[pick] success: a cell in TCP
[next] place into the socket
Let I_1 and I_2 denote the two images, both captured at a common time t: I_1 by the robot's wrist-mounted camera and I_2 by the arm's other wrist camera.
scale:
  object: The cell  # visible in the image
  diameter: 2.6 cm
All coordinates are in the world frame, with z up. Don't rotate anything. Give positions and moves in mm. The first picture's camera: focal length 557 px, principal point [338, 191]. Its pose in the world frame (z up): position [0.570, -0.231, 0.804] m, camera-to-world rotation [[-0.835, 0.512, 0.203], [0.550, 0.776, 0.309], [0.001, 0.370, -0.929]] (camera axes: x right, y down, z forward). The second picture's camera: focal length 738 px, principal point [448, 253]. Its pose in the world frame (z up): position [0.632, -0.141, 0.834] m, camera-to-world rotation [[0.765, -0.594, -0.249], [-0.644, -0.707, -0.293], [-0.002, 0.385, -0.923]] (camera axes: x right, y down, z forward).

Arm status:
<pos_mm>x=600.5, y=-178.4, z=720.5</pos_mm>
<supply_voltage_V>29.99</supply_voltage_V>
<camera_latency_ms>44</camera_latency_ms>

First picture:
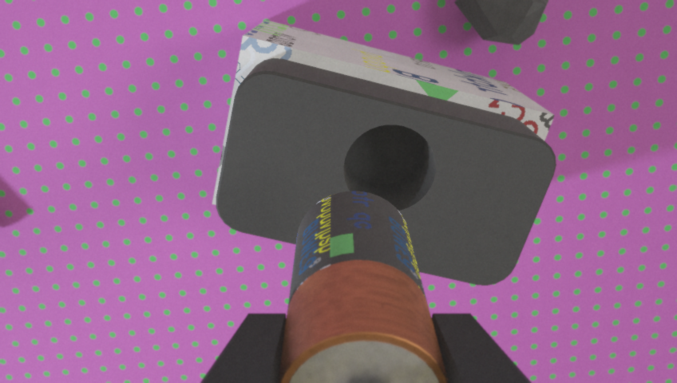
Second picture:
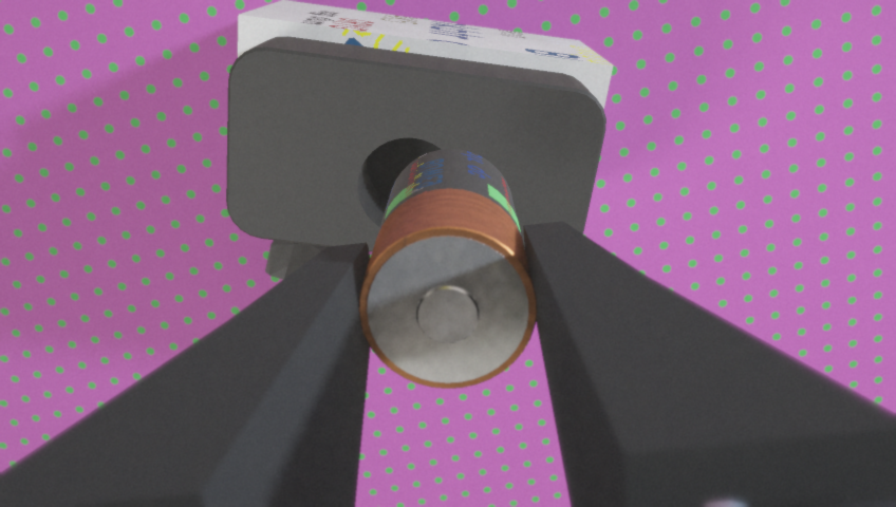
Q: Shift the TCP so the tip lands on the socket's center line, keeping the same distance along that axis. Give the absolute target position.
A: x=588.1, y=-176.5, z=720.5
